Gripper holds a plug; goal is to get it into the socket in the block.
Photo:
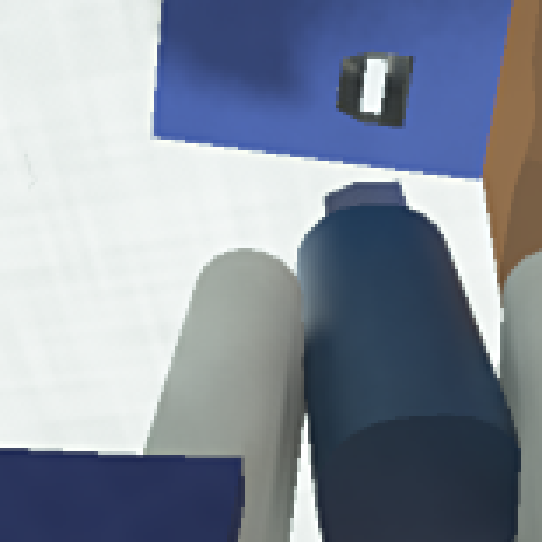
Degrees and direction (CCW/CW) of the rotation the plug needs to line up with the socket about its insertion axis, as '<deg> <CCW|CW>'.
8 CW

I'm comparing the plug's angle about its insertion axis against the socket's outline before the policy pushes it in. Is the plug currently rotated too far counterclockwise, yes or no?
Yes.

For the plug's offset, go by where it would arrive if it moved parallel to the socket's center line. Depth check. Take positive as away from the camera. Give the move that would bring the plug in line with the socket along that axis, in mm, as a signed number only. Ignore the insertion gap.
-4.3

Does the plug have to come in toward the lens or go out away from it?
in

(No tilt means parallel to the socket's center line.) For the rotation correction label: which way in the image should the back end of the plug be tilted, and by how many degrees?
Left, 6°

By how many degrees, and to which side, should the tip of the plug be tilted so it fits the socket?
6° to the right

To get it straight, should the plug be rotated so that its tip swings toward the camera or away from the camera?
Toward the camera

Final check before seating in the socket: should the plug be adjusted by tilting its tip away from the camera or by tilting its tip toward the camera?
It should be adjusted by tilting its tip 4° toward the camera.
